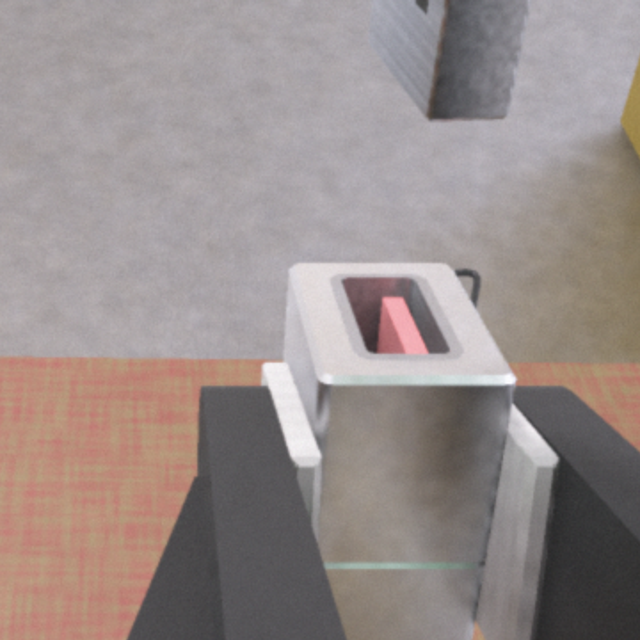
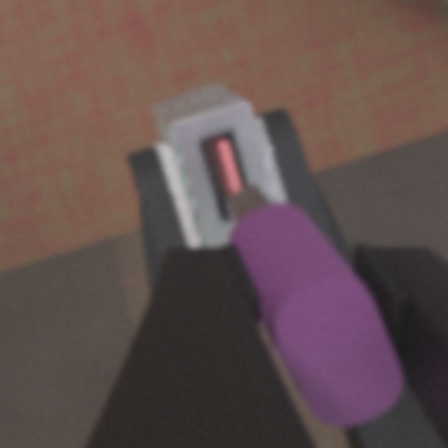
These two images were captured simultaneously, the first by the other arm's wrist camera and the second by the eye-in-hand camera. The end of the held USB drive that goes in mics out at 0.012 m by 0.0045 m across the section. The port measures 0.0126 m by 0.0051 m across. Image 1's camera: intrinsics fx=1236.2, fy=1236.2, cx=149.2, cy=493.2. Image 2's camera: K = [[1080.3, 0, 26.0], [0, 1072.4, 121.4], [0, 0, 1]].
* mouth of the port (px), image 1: [392, 313]
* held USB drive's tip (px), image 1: [433, 79]
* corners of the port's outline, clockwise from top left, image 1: [340, 278], [414, 278], [452, 354], [367, 354]
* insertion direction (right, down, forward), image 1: [0.00, 0.86, 0.52]
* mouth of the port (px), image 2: [227, 176]
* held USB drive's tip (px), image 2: [256, 229]
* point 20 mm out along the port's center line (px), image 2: [254, 208]
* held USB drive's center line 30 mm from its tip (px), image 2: [329, 338]
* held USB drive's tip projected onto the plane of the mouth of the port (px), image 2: [234, 202]
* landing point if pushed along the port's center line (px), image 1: [403, 338]

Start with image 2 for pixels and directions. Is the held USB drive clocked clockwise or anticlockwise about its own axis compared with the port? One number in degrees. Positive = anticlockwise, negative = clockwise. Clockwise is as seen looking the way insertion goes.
7

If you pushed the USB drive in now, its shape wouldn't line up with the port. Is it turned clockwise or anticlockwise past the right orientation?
It's turned anticlockwise past it.

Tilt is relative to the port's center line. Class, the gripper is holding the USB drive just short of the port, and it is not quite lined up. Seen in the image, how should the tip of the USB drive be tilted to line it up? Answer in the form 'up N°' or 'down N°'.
down 8°

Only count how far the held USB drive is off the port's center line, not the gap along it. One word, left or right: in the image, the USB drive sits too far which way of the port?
right

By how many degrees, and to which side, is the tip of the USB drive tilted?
3° to the left

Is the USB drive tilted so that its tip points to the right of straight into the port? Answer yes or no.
no

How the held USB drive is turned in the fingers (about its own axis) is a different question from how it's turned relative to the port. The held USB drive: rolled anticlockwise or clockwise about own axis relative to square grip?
anticlockwise

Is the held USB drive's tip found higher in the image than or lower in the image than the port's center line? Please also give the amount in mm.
lower, 3.7 mm
